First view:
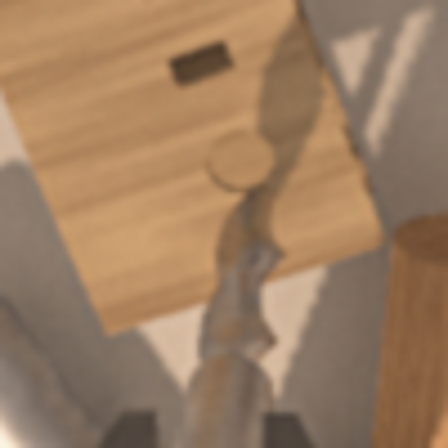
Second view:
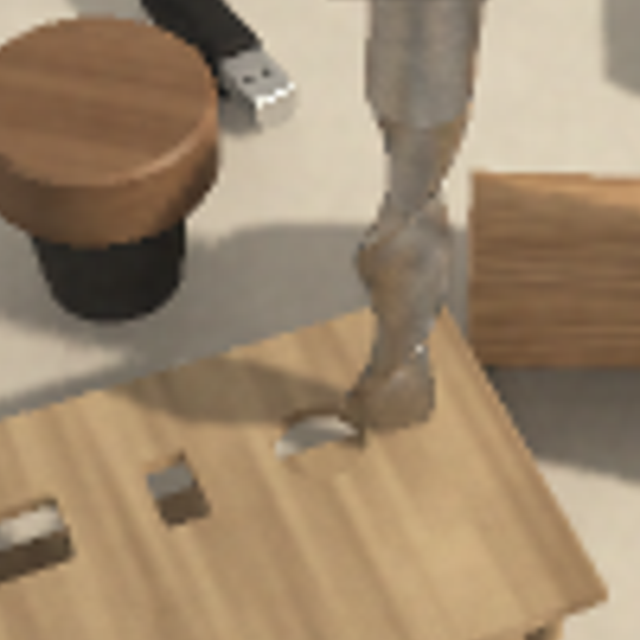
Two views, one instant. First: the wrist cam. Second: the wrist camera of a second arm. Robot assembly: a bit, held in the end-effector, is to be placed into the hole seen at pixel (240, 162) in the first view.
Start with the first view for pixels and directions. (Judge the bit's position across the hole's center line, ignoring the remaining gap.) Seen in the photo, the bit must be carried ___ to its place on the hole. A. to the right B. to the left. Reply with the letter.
B
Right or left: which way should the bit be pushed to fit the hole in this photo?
It should be pushed to the left.
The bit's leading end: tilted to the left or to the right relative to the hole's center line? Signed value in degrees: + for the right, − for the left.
4
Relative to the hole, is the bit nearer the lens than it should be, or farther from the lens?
Farther
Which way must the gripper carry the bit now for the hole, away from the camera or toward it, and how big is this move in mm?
Toward the camera, 9.0 mm.
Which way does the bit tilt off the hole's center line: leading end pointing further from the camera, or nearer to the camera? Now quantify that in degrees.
Nearer, 3°
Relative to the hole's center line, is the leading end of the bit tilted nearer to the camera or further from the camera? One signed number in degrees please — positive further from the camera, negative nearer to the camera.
-3
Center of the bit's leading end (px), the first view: x=256, y=213
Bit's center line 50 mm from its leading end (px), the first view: x=236, y=349
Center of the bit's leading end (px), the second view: x=388, y=409
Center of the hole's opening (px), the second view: x=320, y=441
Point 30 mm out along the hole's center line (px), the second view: x=316, y=290
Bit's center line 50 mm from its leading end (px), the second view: x=412, y=158
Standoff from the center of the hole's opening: 2.8 mm
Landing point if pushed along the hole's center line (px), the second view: x=387, y=422
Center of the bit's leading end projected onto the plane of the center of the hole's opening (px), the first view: x=256, y=208
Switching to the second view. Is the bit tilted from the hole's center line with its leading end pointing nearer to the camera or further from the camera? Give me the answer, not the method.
Further
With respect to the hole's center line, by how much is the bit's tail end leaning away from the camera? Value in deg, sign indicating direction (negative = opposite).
-4
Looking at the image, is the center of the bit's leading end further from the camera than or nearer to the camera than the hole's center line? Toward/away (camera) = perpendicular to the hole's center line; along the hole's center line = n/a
Further
